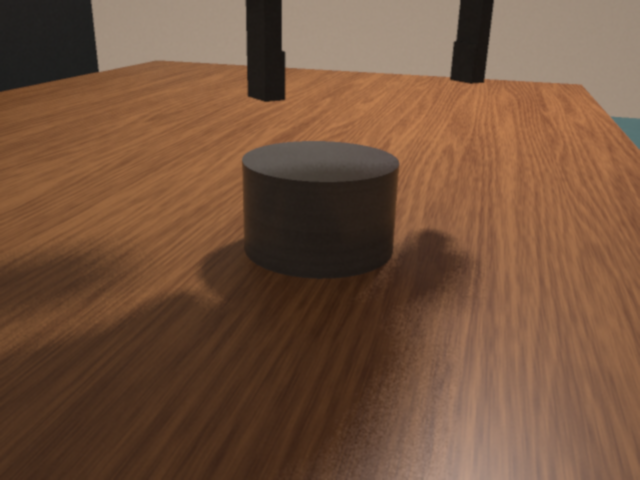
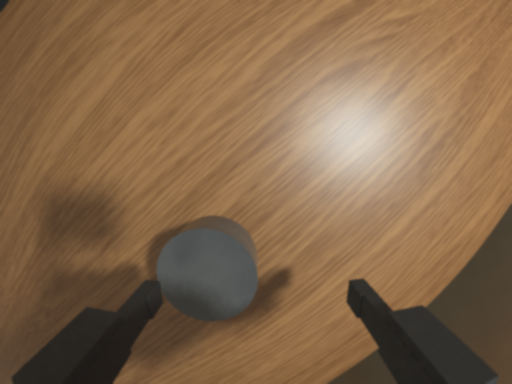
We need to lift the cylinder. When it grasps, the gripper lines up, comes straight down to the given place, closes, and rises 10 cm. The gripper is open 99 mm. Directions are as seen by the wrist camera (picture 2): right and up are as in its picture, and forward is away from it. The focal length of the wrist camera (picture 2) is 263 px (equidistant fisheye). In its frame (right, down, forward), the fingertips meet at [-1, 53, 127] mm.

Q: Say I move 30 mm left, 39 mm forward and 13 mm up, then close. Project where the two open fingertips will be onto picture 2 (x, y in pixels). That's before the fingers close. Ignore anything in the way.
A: [139, 251] and [285, 254]

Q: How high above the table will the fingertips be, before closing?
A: 25 mm

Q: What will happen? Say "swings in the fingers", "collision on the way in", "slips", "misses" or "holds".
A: holds

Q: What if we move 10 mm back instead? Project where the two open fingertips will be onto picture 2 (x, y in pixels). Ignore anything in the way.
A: [155, 299] and [353, 297]

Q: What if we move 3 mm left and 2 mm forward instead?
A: [157, 290] and [340, 290]

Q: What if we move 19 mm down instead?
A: [165, 322] and [344, 321]
